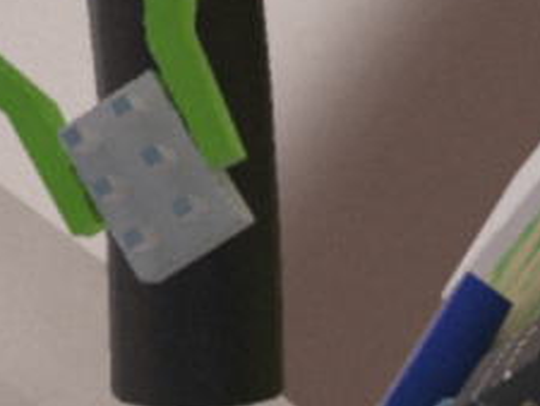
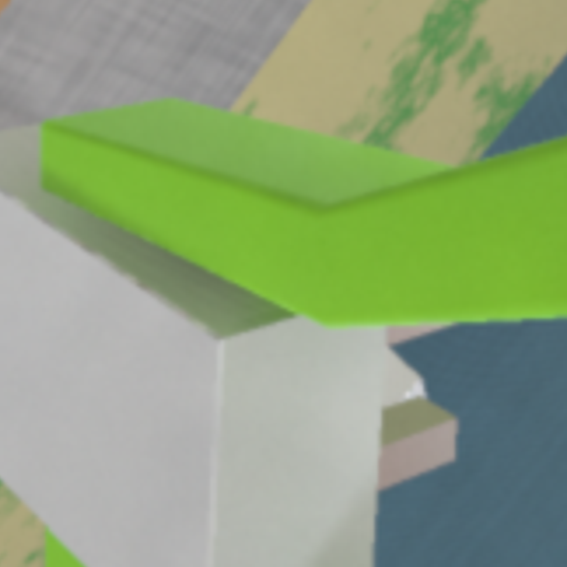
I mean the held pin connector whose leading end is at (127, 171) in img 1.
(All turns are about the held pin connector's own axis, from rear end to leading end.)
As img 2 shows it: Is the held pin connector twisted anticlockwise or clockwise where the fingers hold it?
clockwise
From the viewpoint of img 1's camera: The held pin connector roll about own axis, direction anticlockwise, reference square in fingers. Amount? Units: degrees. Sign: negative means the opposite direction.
5.3
